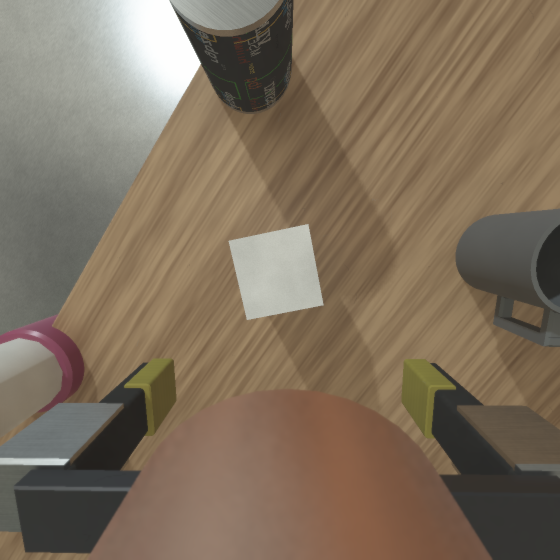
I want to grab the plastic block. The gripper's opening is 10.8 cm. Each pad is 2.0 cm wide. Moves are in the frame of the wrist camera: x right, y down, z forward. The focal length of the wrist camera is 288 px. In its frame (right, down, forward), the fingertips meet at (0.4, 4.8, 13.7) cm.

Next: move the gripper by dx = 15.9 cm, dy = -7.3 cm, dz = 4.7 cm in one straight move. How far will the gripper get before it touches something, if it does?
All the way

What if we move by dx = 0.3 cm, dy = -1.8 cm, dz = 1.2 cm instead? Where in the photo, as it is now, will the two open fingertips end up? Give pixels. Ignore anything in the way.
(189, 338) and (398, 338)

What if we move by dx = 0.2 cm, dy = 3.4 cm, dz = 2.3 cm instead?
(194, 426) and (388, 428)

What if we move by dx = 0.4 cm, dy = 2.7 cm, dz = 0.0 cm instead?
(184, 436) and (410, 438)

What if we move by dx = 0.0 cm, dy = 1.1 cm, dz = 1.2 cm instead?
(183, 394) and (392, 395)

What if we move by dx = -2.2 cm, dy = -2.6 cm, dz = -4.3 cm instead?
(63, 346) and (392, 347)

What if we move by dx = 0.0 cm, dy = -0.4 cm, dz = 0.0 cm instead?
(175, 371) and (401, 371)

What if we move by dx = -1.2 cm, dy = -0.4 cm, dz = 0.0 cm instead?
(150, 372) and (376, 372)

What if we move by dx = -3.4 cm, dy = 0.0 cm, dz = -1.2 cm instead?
(89, 389) and (334, 390)
